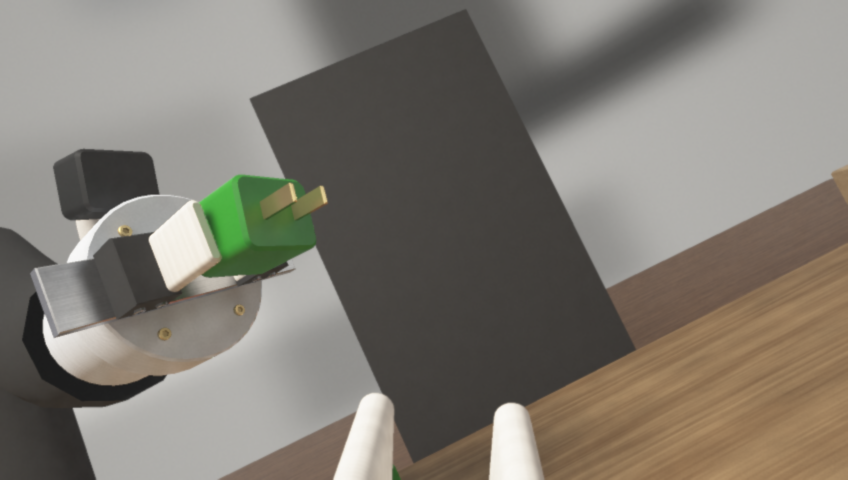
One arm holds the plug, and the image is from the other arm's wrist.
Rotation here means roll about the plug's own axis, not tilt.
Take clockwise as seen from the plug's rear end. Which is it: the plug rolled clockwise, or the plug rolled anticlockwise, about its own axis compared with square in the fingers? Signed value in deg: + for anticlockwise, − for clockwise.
+9

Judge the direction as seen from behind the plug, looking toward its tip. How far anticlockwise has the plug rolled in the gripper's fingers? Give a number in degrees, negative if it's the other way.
+9

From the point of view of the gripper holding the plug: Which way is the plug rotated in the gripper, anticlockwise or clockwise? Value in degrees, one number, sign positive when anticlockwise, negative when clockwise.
+9

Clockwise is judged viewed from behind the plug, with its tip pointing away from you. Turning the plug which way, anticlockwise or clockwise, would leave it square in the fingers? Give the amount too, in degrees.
Clockwise, 9°

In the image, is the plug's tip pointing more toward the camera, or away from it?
Toward
